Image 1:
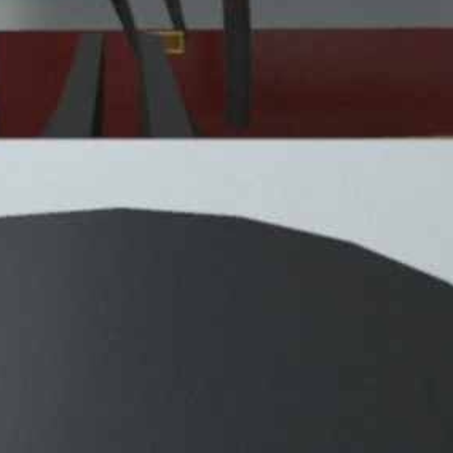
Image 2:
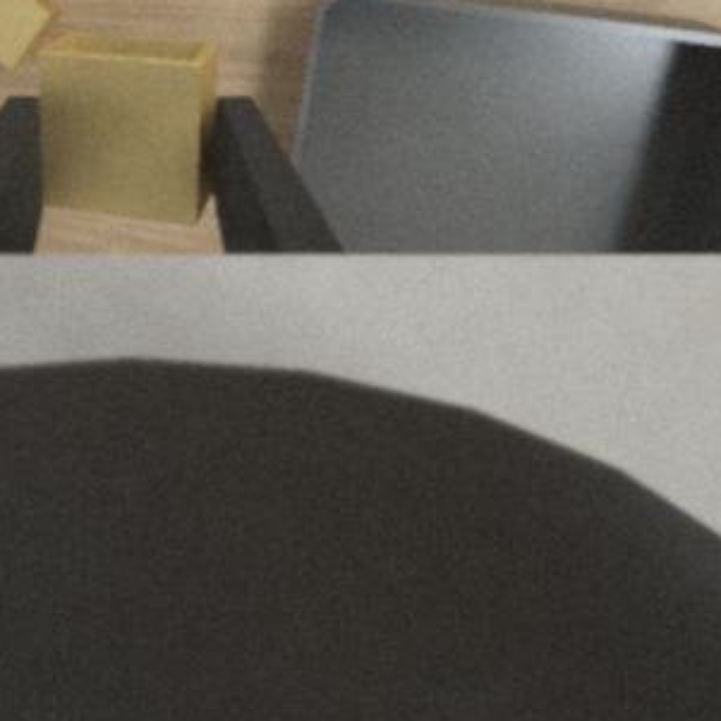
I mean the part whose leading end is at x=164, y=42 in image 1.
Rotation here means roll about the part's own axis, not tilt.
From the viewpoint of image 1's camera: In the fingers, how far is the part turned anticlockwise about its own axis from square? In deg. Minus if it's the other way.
-17
